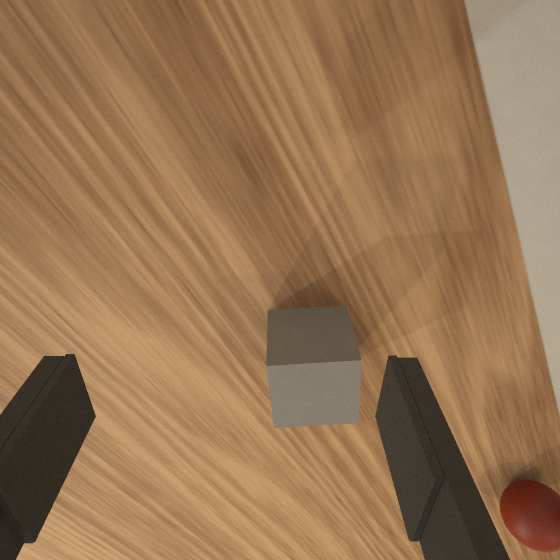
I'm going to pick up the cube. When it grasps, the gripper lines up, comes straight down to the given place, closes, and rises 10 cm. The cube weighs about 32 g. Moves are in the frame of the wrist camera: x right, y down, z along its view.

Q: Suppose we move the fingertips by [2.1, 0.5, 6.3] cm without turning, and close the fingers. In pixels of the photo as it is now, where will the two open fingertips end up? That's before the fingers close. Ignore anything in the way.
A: [210, 356] and [392, 357]

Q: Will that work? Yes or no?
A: Yes

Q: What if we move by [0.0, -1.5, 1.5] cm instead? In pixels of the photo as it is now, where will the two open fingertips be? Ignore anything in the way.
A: [111, 323] and [368, 325]

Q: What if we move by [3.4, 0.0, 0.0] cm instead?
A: [214, 386] and [507, 386]

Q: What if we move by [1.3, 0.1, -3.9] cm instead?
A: [49, 455] and [518, 455]
